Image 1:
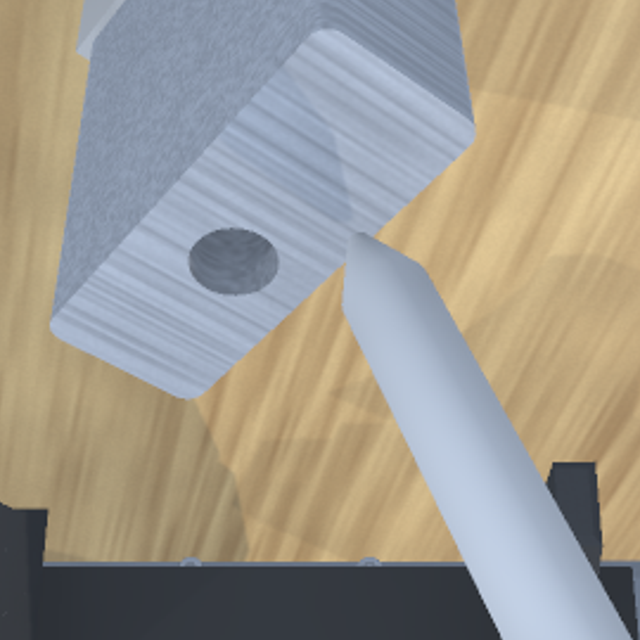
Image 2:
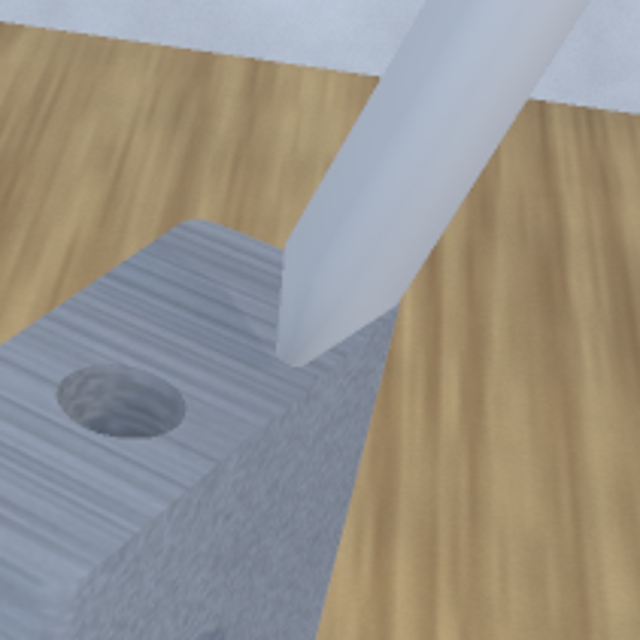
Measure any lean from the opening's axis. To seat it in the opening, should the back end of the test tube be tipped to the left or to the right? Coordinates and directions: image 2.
left
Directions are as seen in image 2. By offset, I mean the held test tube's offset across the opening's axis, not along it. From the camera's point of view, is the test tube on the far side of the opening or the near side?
The far side
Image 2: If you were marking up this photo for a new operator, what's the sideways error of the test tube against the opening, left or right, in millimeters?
Right, 14 mm
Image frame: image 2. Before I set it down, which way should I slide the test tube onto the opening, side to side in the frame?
Left
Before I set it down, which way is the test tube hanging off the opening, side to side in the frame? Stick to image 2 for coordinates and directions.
Right
